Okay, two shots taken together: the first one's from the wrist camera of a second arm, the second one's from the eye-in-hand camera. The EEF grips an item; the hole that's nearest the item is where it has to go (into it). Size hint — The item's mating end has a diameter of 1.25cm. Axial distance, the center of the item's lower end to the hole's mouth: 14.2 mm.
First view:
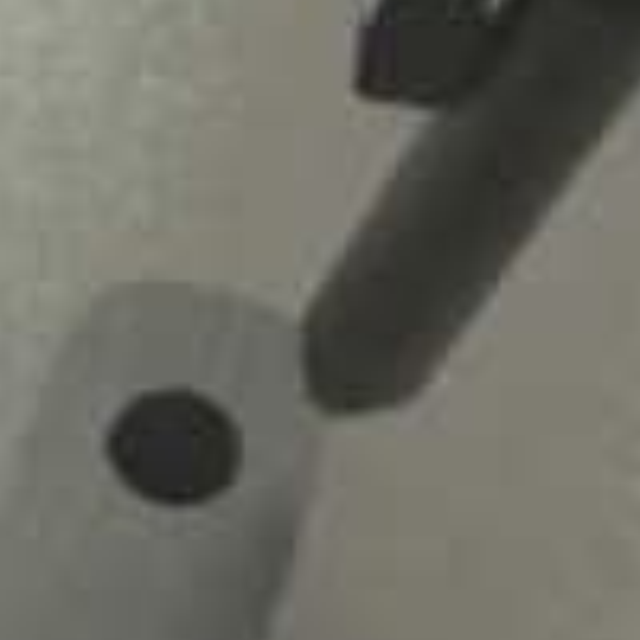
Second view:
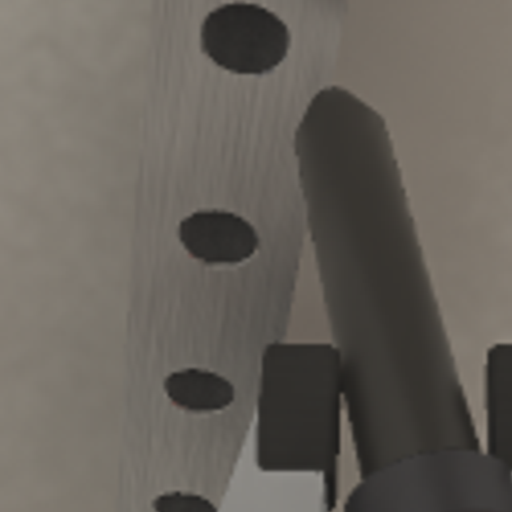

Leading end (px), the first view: (337, 388)
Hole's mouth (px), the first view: (175, 443)
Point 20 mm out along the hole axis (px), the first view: (194, 331)
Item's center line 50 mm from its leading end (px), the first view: (550, 70)
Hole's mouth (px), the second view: (244, 41)
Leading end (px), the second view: (332, 104)
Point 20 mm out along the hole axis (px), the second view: (228, 128)
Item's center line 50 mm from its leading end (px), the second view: (400, 384)
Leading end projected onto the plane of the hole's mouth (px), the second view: (337, 44)
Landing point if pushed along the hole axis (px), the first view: (317, 465)
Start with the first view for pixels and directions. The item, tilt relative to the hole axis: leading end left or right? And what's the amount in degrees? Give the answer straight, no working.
Left, 11°
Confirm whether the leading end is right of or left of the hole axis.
Right
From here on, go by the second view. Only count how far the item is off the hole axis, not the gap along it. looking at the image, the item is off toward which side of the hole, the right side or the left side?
the right side
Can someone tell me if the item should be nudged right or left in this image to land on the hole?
It should be nudged left.
